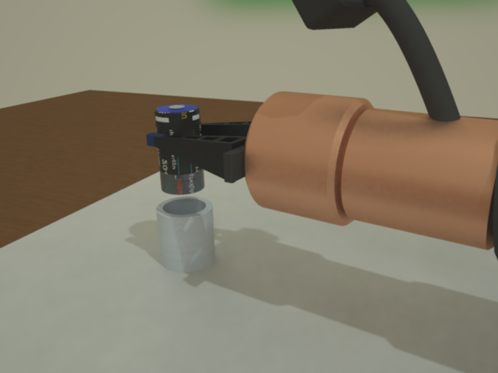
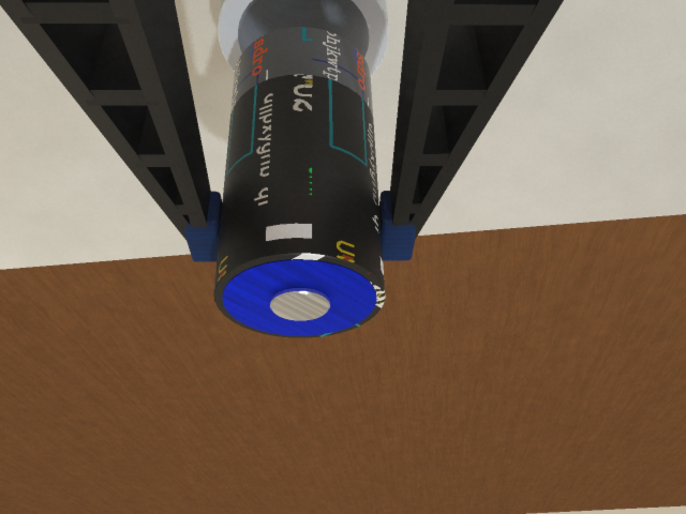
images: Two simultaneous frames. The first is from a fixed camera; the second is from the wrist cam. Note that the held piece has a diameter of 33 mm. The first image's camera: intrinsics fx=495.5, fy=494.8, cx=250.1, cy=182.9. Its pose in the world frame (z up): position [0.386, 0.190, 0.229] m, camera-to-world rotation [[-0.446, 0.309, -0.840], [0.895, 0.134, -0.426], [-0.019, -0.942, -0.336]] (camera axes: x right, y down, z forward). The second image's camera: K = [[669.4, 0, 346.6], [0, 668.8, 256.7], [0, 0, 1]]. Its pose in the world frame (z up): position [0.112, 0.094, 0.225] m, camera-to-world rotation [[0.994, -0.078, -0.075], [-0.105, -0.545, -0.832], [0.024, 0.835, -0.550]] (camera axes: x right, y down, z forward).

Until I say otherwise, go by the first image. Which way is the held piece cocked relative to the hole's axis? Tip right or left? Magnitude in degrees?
0°

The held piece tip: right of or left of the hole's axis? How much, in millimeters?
0.0 mm
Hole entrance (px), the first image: (184, 206)
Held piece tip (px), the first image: (183, 187)
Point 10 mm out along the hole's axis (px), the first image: (183, 194)
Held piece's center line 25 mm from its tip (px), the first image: (180, 156)
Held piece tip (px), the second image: (303, 82)
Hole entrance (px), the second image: (303, 40)
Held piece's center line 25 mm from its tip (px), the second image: (302, 160)
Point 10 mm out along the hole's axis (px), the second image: (303, 66)
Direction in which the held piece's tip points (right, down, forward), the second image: [-0.03, -0.84, 0.54]
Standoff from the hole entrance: 15.5 mm
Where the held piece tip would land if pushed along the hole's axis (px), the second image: (303, 40)
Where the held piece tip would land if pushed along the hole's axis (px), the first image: (184, 206)

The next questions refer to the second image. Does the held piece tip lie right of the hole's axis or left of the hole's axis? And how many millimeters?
0.0 mm
